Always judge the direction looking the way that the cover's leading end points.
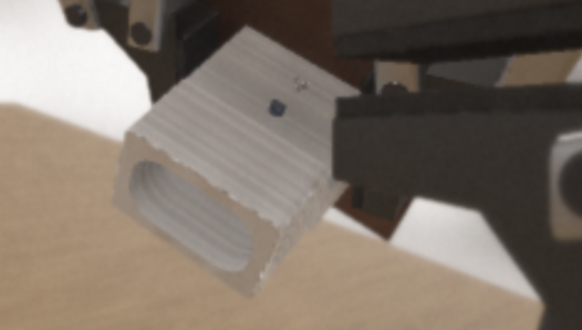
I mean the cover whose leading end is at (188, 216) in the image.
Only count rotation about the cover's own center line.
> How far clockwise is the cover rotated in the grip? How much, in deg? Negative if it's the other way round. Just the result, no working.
-18
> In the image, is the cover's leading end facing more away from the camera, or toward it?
toward
